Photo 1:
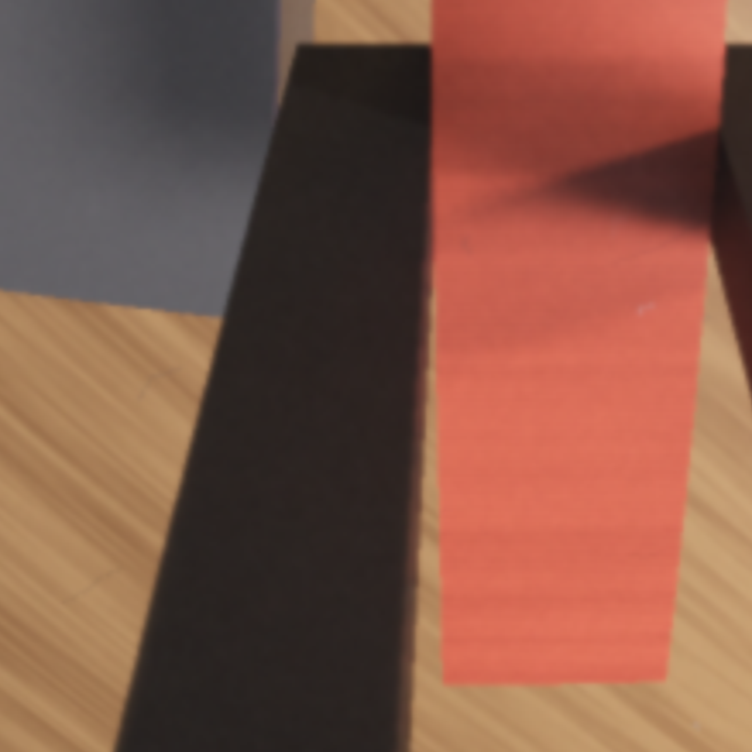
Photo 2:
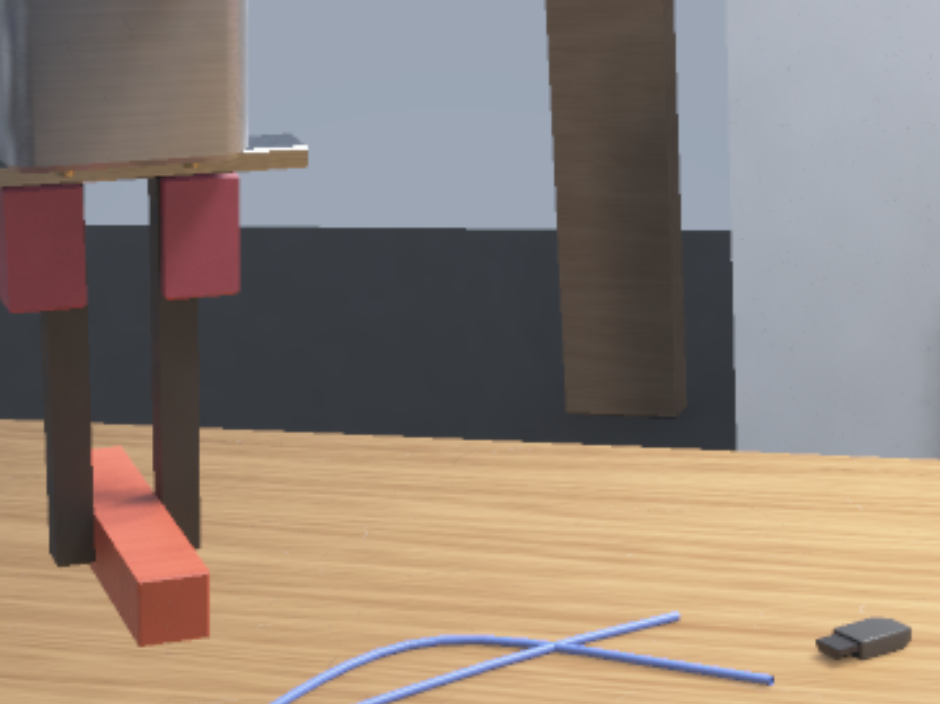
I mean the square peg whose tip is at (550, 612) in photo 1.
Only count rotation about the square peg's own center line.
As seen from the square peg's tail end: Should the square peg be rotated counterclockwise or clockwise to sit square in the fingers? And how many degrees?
0°
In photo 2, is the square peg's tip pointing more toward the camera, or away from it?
Toward
